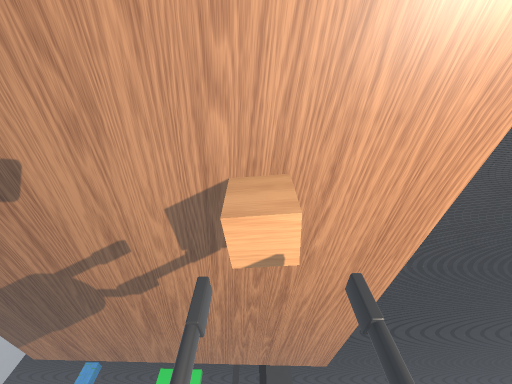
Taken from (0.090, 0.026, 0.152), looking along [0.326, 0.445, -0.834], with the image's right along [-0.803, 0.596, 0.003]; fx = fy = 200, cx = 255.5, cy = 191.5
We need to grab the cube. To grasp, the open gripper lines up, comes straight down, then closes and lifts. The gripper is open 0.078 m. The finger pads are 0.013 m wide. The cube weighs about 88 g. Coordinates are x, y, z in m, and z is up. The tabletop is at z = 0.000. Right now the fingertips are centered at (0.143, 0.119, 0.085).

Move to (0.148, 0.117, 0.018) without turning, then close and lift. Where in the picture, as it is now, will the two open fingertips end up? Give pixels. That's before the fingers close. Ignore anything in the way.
(219, 211) and (310, 208)

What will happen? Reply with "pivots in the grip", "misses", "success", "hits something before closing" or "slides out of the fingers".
success

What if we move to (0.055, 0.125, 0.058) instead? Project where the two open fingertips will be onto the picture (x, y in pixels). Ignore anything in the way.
(342, 187) and (484, 183)

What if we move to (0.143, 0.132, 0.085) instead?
(225, 293) and (355, 291)

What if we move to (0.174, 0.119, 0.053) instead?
(188, 259) and (292, 257)

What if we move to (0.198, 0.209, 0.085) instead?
(237, 354) and (327, 353)
